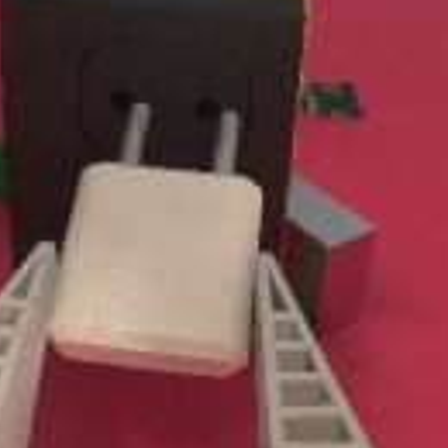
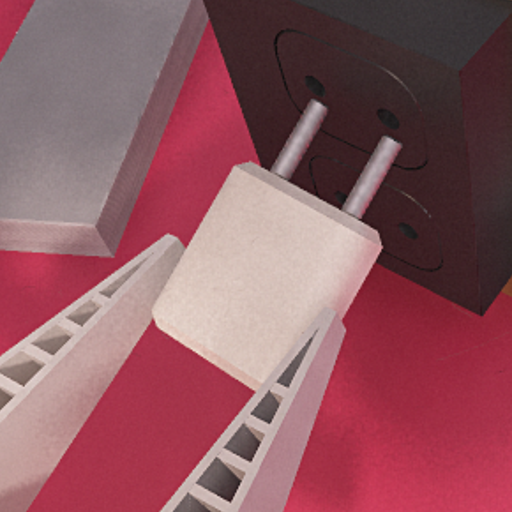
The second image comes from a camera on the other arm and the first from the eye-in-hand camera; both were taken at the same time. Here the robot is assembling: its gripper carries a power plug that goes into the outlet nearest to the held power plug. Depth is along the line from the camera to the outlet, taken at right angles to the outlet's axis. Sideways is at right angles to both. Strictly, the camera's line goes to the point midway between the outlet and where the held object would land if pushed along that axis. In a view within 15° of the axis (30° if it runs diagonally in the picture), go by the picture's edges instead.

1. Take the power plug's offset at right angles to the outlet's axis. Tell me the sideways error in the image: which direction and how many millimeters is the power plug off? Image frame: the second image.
Right, 3.4 mm
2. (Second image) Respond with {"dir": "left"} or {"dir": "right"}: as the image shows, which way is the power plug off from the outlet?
{"dir": "right"}
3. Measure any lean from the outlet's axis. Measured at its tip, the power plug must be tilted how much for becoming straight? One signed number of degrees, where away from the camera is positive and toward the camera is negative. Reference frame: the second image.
+23°
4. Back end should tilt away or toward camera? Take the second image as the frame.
toward
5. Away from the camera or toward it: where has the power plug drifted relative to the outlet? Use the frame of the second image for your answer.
Toward it
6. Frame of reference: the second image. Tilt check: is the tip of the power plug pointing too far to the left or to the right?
left
